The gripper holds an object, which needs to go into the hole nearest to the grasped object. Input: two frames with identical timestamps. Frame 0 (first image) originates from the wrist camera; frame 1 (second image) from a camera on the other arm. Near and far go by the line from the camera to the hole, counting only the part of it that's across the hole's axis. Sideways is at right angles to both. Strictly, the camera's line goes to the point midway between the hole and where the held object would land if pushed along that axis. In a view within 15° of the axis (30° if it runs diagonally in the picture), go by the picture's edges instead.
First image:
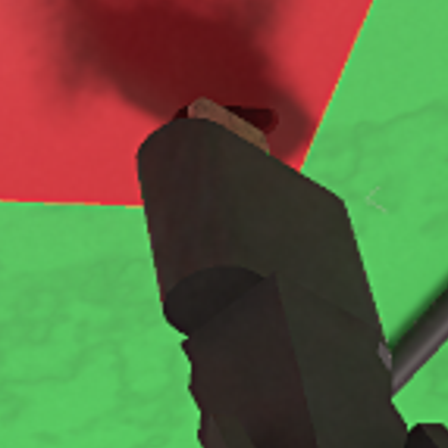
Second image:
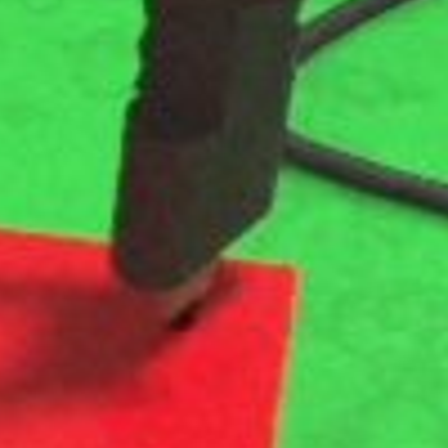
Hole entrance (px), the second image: (183, 302)
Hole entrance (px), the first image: (225, 121)
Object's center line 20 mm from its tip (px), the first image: (256, 246)
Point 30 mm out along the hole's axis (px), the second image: (201, 94)

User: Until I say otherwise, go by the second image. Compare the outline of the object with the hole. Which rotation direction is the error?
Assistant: Clockwise

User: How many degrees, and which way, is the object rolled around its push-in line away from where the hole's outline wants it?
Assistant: 28.0° clockwise.

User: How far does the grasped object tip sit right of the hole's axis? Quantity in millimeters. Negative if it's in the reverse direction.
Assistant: 0
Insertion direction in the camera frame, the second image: [-0.01, 0.73, 0.69]

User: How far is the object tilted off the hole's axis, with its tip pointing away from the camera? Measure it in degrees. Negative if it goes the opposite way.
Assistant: 4.6

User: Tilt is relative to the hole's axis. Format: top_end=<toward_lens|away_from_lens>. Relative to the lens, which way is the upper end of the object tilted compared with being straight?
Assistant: top_end=toward_lens
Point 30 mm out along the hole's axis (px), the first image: (299, 305)
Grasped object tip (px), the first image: (226, 122)
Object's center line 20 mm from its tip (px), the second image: (200, 171)
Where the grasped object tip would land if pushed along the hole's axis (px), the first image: (225, 119)
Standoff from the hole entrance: 0 mm
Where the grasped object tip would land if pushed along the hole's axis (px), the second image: (181, 301)
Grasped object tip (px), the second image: (182, 299)

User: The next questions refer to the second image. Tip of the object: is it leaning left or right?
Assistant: Left.

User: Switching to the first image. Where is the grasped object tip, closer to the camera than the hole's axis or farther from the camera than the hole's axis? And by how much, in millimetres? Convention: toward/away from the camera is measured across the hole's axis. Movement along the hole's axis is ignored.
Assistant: 0 mm
